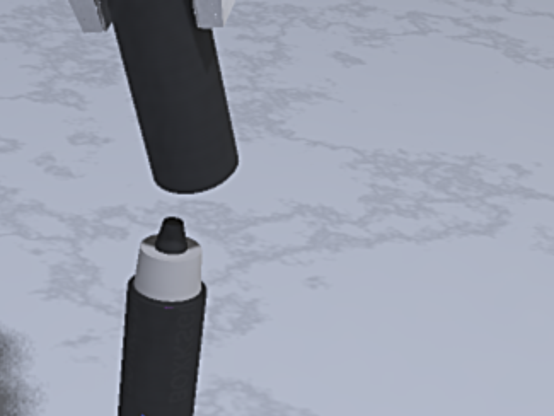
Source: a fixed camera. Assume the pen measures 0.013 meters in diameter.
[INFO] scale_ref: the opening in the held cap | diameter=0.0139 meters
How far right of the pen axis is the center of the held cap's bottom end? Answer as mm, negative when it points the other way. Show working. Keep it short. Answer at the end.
Bottom at (195, 168), pen at (173, 221)
Gap along the axis ≈ 11.3 mm
Pushed straight on, it lands at (190, 224)
Its miss has a component of 17.1 px right
Scale that way ≈ 5.37 px/mm
Offset = 17.1 / 5.37 = 3.2 mm
Final answer: +3.2
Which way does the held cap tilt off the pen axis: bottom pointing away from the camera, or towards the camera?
away
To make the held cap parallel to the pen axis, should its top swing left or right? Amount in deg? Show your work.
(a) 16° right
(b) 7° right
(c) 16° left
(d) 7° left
Bottom at (195, 168)
30 mm back along its center line: (161, 22)
If it were straight, that would be at (212, 3)
The difference has a component of 48.4 px left
At about 5.96 px/mm, that's 48.4 / 5.96 = 8.1 mm
Its top leans asin(8.1 / 30) = 16° that way, so its bottom points right
Final answer: a
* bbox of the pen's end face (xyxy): [163, 216, 183, 225]
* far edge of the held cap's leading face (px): (195, 142)
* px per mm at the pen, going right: 5.4
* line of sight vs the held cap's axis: 55°
